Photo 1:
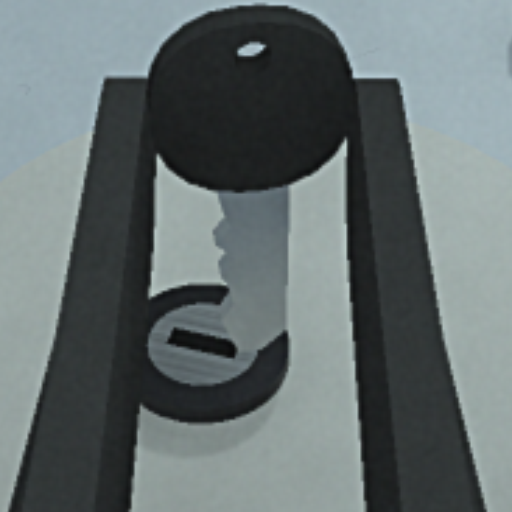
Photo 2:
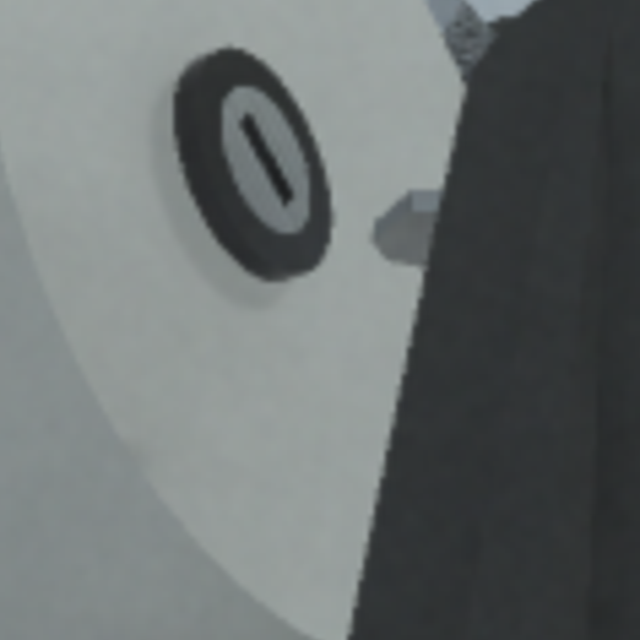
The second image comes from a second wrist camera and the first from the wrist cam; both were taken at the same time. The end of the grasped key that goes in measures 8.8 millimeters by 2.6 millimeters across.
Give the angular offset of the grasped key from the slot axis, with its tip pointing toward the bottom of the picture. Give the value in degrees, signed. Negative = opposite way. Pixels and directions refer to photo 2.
0
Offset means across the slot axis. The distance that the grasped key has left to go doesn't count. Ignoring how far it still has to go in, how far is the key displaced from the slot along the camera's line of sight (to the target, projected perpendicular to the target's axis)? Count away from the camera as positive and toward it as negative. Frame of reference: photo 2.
-5.8 mm
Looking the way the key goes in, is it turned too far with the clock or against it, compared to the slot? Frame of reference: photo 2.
Against it
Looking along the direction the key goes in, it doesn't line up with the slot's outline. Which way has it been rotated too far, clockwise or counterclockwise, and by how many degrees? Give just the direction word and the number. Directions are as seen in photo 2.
counterclockwise 25
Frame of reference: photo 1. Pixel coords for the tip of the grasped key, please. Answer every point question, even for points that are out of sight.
(248, 343)
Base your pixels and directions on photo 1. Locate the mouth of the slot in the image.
(203, 343)
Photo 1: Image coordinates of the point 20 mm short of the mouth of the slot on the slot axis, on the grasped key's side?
(201, 228)
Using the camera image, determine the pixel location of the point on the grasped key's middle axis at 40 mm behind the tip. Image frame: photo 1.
(250, 75)
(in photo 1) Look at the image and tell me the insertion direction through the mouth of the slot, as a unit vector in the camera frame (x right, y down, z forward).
[-0.01, 0.85, 0.53]
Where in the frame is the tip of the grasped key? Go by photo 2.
(380, 241)
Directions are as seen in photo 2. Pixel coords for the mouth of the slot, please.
(266, 159)
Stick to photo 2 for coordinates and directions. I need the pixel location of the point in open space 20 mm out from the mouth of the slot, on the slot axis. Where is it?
(446, 88)
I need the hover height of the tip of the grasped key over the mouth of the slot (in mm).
10.9 mm
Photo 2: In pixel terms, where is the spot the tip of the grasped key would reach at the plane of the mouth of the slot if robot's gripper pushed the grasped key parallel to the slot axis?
(281, 278)
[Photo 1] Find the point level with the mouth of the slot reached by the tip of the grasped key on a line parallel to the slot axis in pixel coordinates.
(248, 405)
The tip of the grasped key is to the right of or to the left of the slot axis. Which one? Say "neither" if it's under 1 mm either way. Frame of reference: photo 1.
Right
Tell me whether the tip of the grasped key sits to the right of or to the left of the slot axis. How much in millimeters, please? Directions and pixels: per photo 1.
Right, 5.8 mm
